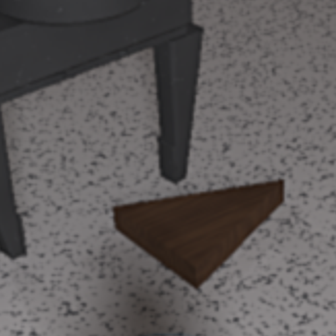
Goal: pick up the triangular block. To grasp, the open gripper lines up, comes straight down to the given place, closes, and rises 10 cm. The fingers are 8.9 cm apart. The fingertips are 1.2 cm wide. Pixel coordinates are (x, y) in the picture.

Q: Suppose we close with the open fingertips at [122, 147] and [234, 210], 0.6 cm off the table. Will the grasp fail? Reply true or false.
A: true
